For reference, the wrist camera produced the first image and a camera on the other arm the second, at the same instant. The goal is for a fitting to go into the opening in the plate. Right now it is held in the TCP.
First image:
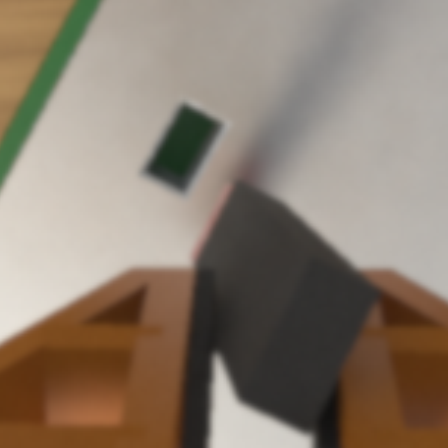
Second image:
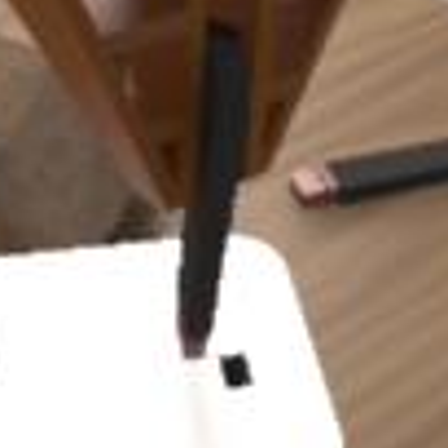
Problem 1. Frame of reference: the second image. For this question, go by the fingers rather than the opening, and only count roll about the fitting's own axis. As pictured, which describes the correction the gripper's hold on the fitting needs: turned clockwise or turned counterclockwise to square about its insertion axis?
It needs to be turned counterclockwise.

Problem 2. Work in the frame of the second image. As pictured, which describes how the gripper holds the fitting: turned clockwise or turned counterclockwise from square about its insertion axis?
It's held turned clockwise from square.

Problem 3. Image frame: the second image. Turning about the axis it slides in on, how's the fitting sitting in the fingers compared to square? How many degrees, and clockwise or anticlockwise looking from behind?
27 degrees clockwise

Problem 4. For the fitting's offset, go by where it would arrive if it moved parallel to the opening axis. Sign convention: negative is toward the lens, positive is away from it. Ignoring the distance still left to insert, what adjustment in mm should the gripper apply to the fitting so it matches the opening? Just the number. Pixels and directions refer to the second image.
-3.2

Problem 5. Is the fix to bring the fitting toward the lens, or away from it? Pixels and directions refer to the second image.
Toward the lens, 3.2 mm.

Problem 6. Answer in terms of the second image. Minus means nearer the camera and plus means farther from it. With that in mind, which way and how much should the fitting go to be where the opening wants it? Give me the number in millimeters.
-3.2 mm

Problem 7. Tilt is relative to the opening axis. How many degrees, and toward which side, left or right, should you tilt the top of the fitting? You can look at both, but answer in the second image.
5 degrees, left

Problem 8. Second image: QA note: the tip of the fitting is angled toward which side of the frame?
Left

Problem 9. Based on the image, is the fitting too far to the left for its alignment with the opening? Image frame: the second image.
Yes

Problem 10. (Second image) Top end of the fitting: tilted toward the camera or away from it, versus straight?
Toward
